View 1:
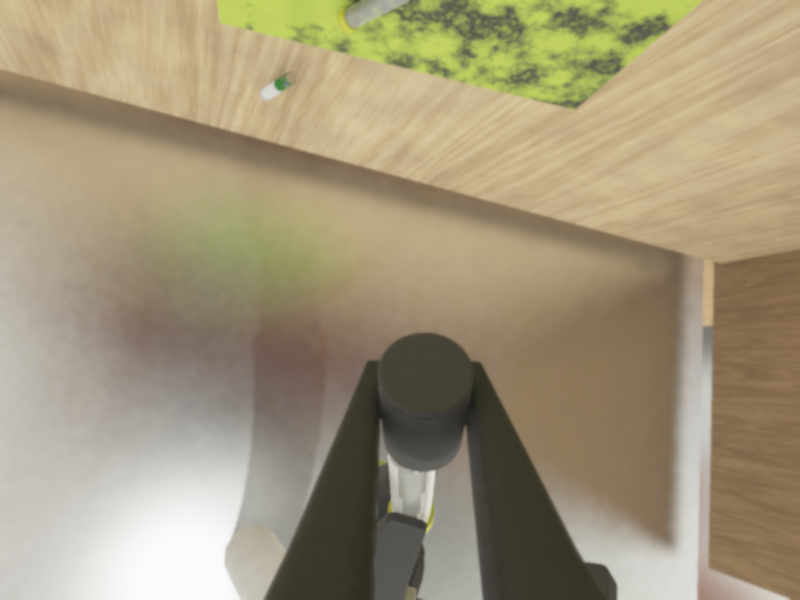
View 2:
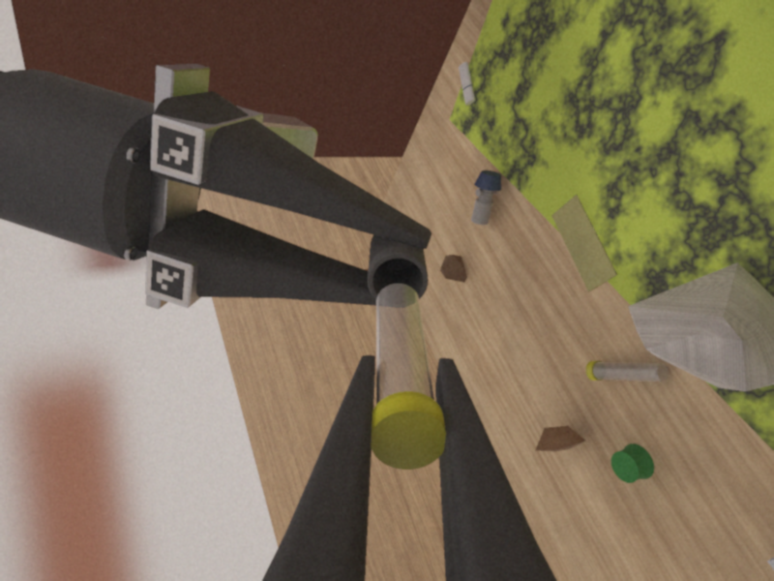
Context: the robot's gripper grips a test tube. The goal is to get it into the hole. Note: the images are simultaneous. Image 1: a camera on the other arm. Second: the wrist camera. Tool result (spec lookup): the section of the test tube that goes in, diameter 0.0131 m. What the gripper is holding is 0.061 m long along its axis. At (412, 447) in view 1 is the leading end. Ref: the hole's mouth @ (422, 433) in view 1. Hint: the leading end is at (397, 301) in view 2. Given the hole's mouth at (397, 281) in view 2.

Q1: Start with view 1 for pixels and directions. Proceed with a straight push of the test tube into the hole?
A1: Not yet. Shift the test tube 2.4 mm right. Then slide it straight in.
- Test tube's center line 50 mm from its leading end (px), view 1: (411, 505)
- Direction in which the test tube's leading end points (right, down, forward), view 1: [-0.01, -0.61, -0.79]
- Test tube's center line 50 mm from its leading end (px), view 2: (405, 406)
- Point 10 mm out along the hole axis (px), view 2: (398, 295)
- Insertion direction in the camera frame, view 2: [0.00, -0.44, 0.90]
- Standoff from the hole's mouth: 9.2 mm
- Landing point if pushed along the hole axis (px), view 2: (397, 288)
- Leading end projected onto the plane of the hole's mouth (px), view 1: (412, 432)
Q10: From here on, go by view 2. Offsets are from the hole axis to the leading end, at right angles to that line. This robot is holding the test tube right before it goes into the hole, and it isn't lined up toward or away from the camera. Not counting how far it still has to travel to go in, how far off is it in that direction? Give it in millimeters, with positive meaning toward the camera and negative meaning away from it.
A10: -2.3 mm
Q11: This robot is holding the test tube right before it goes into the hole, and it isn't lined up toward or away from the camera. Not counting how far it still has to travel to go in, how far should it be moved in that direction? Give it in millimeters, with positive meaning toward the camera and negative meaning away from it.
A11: +2.3 mm
